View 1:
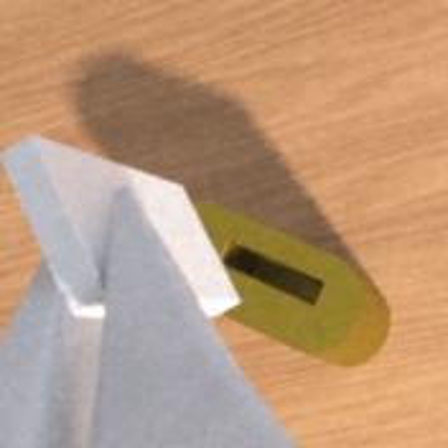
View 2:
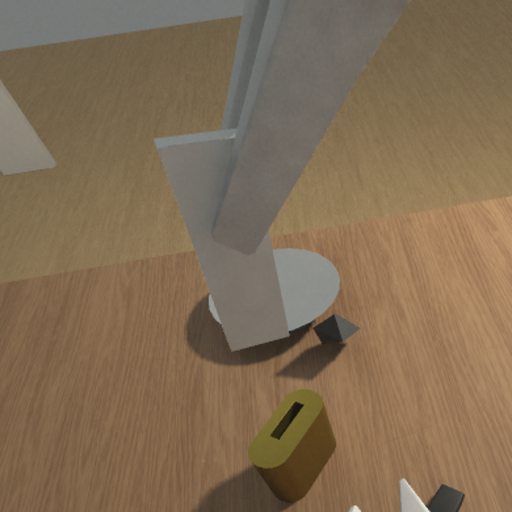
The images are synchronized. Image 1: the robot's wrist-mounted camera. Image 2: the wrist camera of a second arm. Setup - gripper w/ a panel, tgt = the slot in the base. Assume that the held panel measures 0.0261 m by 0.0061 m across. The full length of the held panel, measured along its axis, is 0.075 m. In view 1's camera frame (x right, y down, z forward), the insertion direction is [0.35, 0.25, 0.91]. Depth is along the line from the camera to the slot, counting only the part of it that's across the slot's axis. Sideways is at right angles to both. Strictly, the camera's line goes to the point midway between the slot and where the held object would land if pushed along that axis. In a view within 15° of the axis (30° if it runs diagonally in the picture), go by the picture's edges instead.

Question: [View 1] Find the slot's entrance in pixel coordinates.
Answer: (271, 272)

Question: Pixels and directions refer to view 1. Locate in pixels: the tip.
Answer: (198, 250)

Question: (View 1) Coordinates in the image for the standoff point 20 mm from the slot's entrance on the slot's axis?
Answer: (249, 259)

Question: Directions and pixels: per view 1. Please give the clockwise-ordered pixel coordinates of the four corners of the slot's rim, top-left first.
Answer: (230, 239), (324, 281), (313, 306), (219, 262)

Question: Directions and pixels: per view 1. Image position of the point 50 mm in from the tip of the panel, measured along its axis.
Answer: (112, 234)

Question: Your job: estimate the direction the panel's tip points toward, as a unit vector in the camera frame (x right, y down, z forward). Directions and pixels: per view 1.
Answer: [0.32, 0.14, 0.94]

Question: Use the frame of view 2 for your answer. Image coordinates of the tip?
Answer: (259, 339)

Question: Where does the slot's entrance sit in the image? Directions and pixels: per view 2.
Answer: (287, 419)

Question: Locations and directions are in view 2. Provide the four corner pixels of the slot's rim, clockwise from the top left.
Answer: (294, 401), (303, 404), (278, 439), (269, 435)

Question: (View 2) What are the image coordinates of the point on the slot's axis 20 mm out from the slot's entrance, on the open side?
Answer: (276, 397)

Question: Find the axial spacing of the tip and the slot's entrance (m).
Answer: 0.0593 m

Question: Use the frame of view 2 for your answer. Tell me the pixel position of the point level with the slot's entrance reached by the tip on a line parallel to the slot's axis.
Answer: (294, 419)

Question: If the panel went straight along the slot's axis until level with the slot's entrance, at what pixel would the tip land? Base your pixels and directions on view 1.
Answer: (271, 290)

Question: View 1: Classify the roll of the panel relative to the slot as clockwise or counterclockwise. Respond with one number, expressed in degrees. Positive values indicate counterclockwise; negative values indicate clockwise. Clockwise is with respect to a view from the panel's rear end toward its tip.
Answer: -39

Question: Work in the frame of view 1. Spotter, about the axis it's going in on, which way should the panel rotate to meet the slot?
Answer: Counterclockwise

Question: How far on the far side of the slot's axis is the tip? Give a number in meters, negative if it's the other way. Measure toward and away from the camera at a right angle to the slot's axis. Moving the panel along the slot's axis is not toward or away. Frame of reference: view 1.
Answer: -0.0023

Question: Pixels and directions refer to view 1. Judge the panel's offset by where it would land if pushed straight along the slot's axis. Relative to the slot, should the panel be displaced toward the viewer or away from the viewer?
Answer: Away from the viewer

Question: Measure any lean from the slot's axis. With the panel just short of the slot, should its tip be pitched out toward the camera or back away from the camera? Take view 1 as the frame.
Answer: Out toward the camera

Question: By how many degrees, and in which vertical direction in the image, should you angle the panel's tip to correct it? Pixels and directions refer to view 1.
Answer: 5° down

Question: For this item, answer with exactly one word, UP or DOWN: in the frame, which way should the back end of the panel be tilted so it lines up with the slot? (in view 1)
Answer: UP
